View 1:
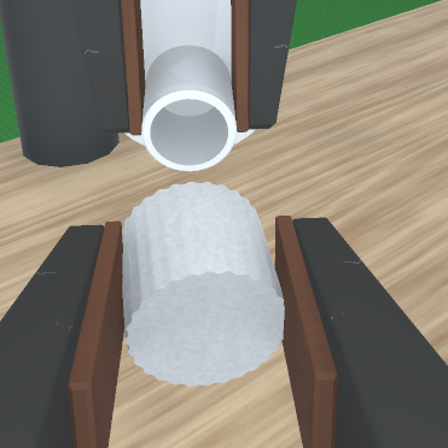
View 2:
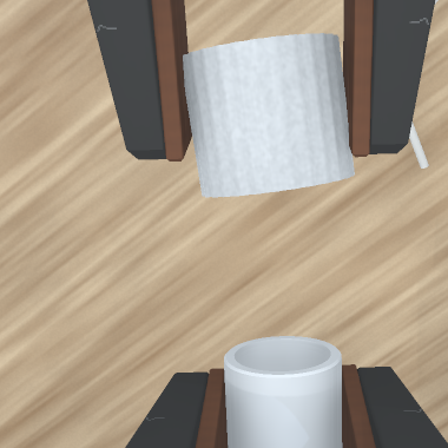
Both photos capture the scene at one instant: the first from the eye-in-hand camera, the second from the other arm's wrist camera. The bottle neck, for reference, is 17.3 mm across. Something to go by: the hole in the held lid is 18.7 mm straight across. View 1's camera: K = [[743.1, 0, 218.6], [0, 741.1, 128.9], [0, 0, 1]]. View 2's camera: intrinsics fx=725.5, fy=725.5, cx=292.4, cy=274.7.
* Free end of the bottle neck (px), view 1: [189, 133]
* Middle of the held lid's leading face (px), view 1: [191, 238]
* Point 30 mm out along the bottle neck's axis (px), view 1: [190, 239]
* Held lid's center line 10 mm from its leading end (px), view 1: [199, 283]
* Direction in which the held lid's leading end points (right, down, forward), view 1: [-0.15, -0.54, 0.83]
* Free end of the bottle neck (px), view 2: [282, 353]
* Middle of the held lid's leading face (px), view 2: [278, 184]
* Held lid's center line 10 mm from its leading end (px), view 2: [268, 114]
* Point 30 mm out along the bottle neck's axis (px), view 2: [277, 146]
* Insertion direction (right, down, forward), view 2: [0.02, 0.97, 0.23]
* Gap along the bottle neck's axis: 24 mm
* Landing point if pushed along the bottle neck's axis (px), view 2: [282, 344]
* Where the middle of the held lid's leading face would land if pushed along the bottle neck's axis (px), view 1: [189, 153]
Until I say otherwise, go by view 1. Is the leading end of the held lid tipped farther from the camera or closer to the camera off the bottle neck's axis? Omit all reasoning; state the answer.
Closer
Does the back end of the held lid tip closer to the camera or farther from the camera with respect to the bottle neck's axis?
Farther
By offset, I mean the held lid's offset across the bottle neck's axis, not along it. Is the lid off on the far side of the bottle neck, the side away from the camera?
Yes
